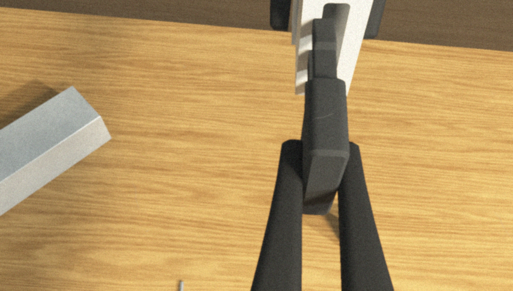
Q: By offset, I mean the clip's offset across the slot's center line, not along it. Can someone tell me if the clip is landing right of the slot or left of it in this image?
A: It's landing left of it.
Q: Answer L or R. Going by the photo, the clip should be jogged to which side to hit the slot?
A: R
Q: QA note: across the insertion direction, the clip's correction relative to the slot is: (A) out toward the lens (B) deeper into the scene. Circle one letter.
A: A
